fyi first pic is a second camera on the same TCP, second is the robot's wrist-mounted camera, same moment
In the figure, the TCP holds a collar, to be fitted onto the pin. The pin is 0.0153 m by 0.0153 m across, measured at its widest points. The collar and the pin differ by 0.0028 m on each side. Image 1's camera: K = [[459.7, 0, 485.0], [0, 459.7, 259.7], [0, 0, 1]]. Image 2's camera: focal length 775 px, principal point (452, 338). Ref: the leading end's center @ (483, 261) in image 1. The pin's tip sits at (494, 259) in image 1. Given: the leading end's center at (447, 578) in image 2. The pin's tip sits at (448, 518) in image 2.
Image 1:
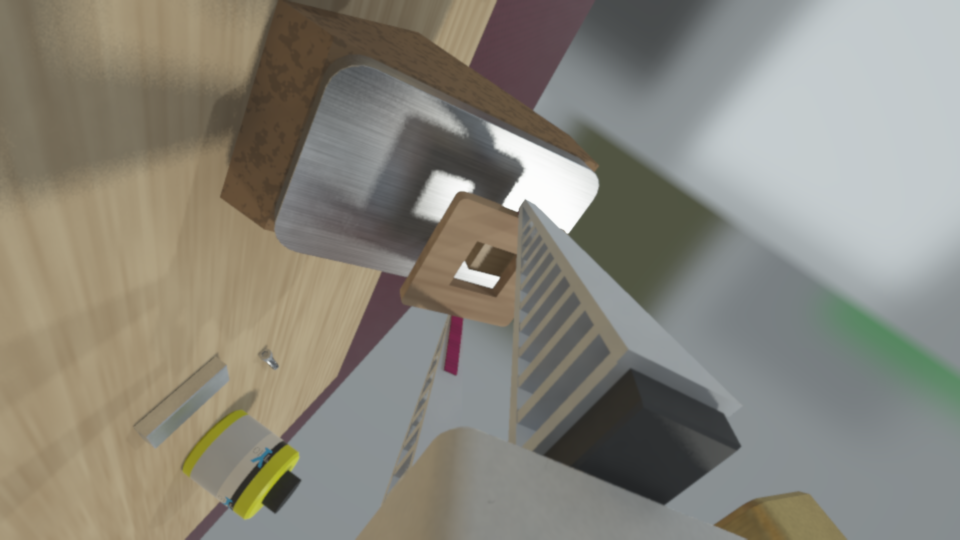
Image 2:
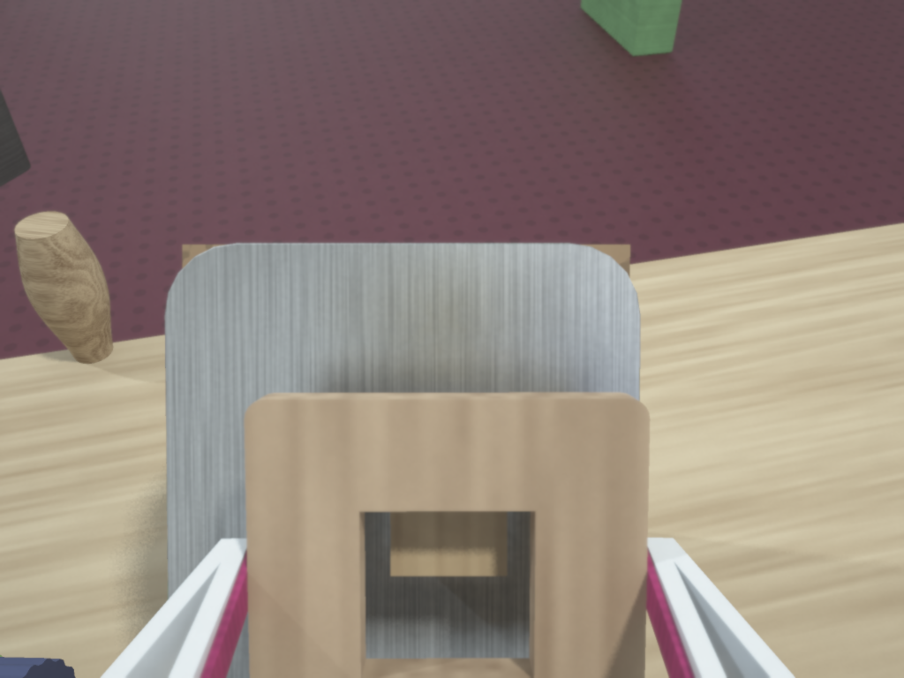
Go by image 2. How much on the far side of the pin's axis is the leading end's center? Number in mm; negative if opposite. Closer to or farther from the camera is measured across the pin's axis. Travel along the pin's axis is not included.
+6.7
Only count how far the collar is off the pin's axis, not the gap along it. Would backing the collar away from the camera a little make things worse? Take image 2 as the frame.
Yes
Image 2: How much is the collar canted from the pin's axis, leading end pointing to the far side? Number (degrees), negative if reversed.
-3
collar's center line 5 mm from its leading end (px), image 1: (486, 270)
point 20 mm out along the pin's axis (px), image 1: (512, 294)
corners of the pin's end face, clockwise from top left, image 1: (488, 238), (520, 248), (500, 277), (468, 269)
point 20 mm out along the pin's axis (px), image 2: (449, 566)
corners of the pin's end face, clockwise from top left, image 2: (390, 460), (507, 459), (507, 575), (390, 576)
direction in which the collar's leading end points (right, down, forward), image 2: [-0.01, -0.08, 1.00]
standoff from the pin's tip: 3.9 mm
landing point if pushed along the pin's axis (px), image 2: (447, 568)
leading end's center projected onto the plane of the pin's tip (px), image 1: (480, 254)
